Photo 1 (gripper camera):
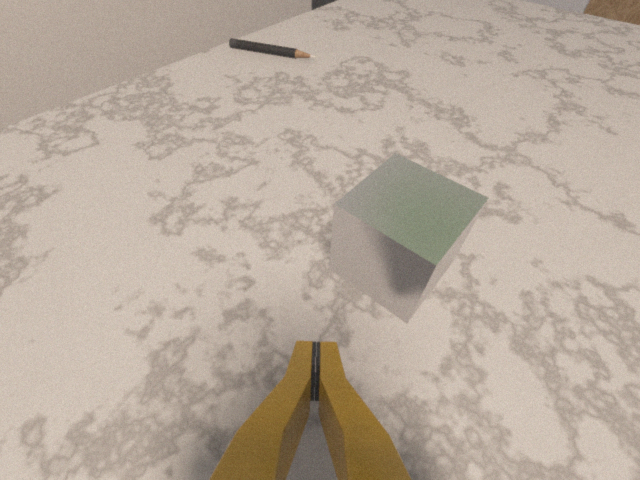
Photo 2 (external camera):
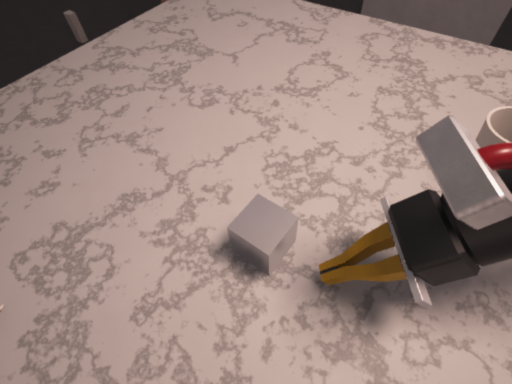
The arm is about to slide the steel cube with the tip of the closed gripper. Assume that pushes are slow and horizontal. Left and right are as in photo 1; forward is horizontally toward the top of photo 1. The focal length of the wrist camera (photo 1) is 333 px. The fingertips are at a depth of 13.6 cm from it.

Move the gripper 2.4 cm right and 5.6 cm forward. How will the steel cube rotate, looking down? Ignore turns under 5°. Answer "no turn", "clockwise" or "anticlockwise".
clockwise

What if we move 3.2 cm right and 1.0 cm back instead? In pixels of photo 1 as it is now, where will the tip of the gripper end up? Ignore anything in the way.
(396, 384)

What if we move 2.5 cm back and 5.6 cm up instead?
(317, 376)
